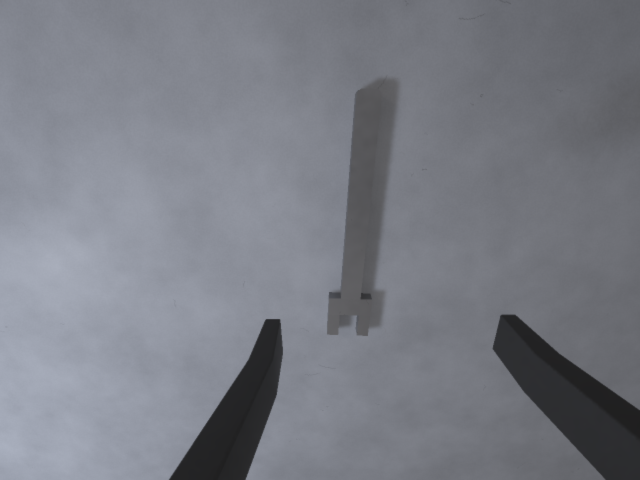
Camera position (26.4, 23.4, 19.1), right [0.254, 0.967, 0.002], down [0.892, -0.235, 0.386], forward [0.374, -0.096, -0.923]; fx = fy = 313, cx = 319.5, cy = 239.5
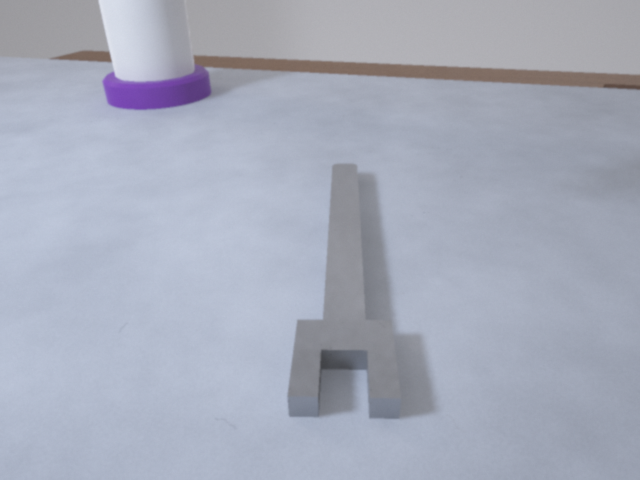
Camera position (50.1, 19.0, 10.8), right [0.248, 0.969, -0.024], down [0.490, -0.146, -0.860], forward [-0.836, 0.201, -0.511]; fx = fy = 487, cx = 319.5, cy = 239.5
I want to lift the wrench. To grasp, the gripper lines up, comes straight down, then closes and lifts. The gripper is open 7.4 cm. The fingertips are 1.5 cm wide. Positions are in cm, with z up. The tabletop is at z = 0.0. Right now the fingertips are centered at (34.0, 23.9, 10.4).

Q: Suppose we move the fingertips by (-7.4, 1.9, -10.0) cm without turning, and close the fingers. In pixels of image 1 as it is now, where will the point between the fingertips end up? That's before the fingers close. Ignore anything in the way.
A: (361, 100)

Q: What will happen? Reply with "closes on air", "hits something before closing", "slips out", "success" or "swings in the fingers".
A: success
